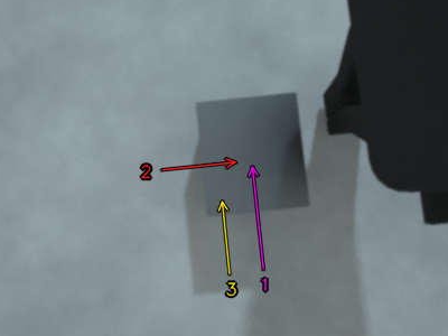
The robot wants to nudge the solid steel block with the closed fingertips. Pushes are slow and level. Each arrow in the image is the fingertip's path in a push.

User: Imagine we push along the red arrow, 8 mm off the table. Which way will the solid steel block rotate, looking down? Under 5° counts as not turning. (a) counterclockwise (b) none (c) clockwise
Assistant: b
